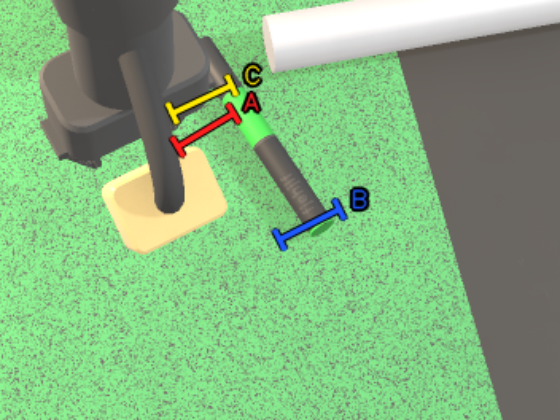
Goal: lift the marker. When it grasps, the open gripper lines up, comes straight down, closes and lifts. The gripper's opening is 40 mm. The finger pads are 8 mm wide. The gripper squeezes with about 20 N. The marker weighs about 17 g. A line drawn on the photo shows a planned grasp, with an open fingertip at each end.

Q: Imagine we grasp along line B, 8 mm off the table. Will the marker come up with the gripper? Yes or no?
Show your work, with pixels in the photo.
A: Open fingertips: (279, 239) and (339, 209)
Way in: clear.
The fingers overlap it by 8 mm from their tips.
Width at the pads: 15 mm
Once gripped, the pads press on it about 5° from head-on.
Weight: about 17 g
Center of mass: (258, 133), 65 mm horizontally from the middle of where it's gripped
The pads can hold that.
Answer: Yes
